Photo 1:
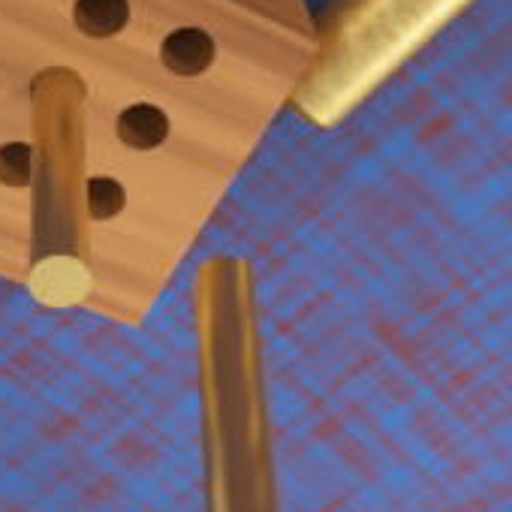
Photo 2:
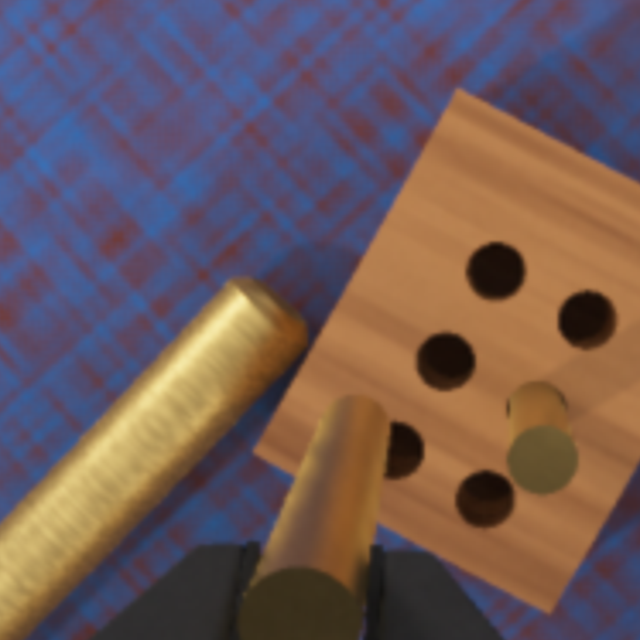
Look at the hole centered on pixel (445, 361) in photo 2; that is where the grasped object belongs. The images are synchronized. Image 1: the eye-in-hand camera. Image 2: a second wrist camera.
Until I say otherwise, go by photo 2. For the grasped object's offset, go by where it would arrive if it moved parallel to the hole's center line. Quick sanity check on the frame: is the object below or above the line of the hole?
Below
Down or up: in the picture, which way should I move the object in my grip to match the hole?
up
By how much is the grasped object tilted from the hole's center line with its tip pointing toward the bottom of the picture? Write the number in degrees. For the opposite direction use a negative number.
-2.8
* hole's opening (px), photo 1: (142, 126)
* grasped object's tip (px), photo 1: (224, 281)
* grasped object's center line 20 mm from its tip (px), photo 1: (232, 384)
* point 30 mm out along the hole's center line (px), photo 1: (155, 240)
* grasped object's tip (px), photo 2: (354, 428)
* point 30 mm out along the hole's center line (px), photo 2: (433, 381)
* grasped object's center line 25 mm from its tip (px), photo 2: (341, 476)
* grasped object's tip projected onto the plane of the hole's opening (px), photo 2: (390, 389)
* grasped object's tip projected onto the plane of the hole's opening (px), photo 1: (192, 102)
